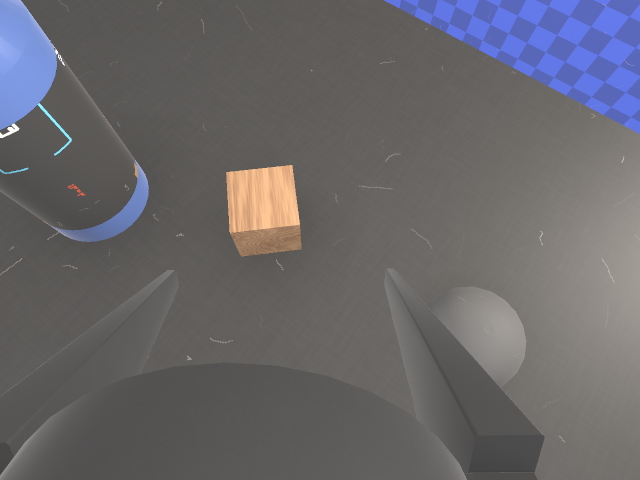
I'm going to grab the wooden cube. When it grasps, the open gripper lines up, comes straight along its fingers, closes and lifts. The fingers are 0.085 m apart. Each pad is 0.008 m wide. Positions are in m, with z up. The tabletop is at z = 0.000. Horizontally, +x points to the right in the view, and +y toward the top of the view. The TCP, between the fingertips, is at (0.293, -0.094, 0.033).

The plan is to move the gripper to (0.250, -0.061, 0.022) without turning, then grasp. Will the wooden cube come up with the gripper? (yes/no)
no

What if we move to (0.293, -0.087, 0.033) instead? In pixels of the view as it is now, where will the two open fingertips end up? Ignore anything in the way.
(179, 261) and (383, 260)

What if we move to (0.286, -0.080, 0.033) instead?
(166, 245) and (367, 244)

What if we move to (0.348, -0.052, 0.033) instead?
(313, 187) and (501, 186)

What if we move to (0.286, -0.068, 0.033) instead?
(169, 220) and (365, 219)

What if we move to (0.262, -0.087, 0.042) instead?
(93, 253) and (310, 251)

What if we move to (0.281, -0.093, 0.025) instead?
(156, 281) and (354, 280)
